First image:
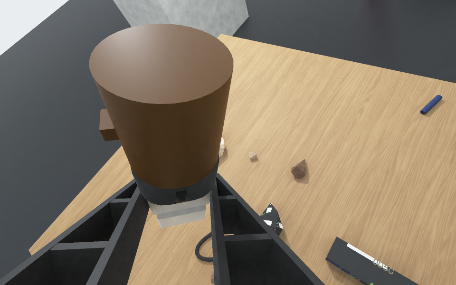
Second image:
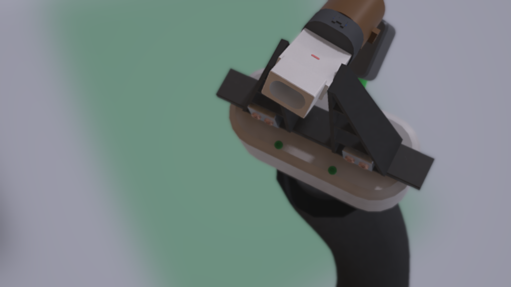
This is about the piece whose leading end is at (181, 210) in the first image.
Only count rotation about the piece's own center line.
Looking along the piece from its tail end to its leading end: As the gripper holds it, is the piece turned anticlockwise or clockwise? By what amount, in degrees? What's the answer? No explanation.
10° anticlockwise
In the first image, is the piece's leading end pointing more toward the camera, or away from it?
away
